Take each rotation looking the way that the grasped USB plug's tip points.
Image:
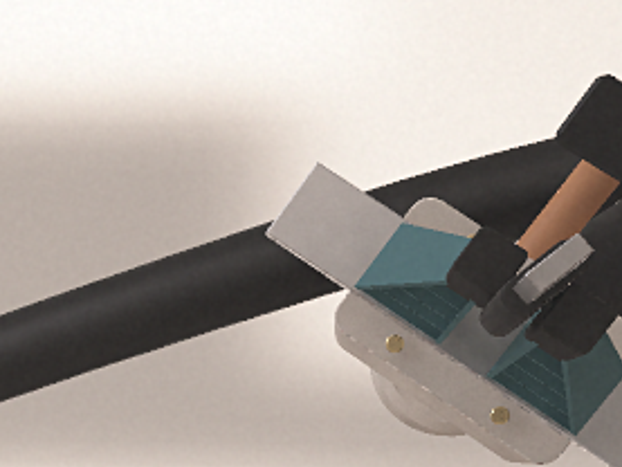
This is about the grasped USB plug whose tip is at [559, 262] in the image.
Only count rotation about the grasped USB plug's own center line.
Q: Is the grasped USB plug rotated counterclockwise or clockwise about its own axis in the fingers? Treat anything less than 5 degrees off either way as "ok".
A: counterclockwise
